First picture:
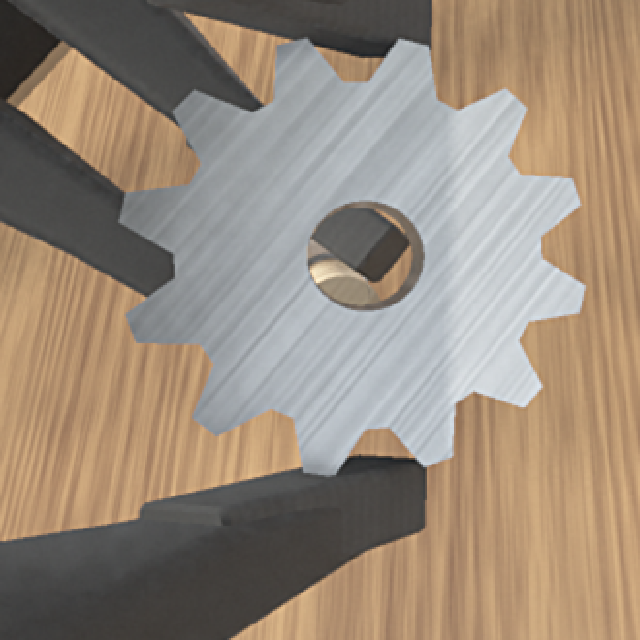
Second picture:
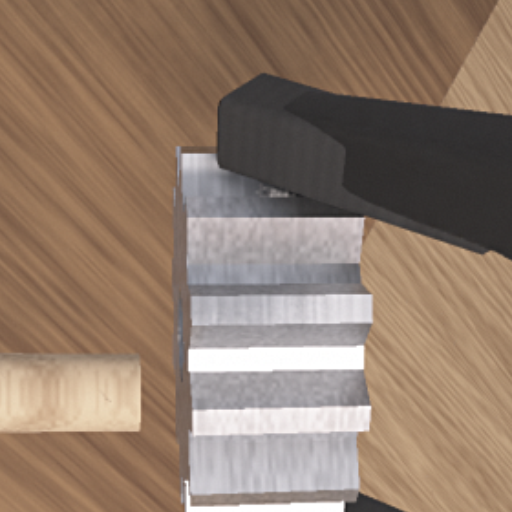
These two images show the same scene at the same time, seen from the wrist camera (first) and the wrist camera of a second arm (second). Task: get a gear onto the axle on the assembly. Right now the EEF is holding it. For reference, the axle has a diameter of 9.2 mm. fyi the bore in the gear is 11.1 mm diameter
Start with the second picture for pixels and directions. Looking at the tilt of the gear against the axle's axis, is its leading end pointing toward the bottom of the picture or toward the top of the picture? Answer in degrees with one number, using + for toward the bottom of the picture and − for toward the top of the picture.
+1
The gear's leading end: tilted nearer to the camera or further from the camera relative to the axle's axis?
further
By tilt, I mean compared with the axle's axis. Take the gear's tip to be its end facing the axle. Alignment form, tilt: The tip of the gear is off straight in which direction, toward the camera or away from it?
The tip is off straight by 2° away from the camera.
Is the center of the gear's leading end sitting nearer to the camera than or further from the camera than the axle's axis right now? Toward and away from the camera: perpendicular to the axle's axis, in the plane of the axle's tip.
nearer
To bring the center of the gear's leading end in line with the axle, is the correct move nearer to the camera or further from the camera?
further
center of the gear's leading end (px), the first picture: (360, 256)
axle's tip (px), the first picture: (342, 315)
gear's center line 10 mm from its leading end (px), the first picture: (363, 256)
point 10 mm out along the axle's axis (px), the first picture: (346, 323)
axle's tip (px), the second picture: (138, 392)
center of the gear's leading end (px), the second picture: (180, 335)
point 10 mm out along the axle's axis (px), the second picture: (222, 392)
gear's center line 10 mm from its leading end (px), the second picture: (265, 334)
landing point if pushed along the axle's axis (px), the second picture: (140, 335)
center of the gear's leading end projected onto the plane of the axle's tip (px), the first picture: (358, 254)
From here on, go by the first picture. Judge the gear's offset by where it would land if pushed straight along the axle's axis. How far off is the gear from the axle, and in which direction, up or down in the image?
7 mm up
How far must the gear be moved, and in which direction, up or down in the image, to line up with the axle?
7 mm down
